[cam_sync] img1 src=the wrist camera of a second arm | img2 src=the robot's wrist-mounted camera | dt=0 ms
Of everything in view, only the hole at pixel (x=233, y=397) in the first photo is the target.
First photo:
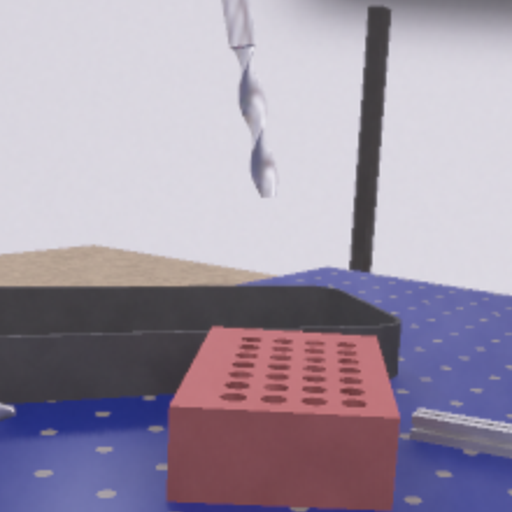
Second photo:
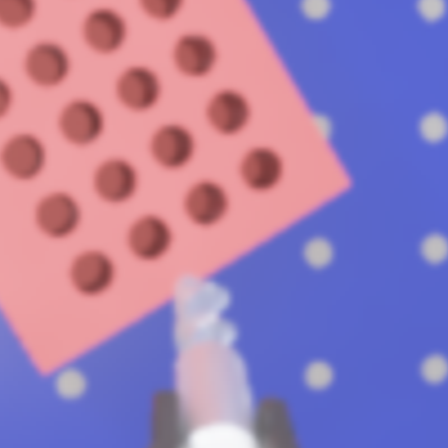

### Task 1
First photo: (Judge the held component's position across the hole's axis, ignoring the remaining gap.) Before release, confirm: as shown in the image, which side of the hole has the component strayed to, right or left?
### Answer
Right

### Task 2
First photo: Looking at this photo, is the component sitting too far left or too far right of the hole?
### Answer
It's sitting too far right.

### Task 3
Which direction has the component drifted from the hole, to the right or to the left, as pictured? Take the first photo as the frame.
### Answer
It has drifted to the right.

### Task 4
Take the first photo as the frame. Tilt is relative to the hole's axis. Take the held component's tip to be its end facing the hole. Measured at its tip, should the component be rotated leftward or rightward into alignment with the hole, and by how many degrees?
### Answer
Leftward, 12°

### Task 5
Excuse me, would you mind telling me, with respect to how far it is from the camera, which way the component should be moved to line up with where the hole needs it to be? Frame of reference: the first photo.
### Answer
Farther from the camera

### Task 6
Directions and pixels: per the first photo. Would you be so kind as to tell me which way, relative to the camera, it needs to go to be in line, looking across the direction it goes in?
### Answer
Away from the camera

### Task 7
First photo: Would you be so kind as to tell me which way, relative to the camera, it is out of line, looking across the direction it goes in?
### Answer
Toward the camera
